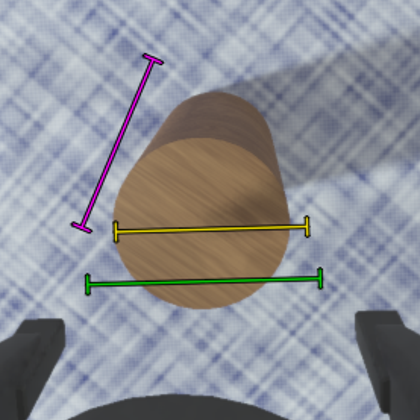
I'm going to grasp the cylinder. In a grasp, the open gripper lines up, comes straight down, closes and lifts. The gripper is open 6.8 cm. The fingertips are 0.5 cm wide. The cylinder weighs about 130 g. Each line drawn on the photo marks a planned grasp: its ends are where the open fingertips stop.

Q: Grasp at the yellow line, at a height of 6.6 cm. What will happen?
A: It's held firmly, and lifts cleanly.
